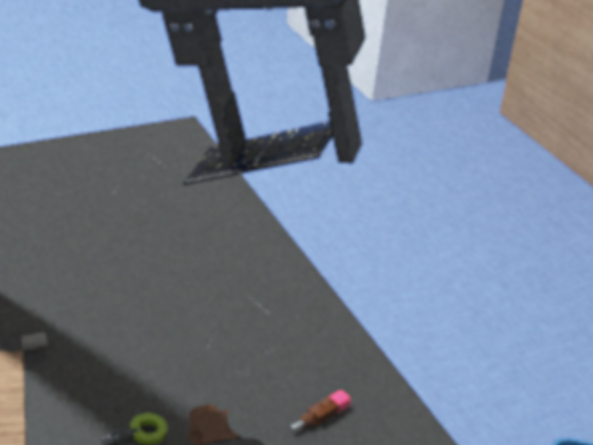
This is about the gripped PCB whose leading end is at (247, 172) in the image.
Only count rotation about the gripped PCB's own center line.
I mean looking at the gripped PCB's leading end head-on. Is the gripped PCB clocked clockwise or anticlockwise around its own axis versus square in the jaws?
anticlockwise
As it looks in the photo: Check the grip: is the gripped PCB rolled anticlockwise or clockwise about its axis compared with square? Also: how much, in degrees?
16.7 degrees anticlockwise
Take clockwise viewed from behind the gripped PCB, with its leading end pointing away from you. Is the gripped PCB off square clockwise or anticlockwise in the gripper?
clockwise
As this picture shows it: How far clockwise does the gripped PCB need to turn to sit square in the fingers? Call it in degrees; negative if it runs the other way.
16.7
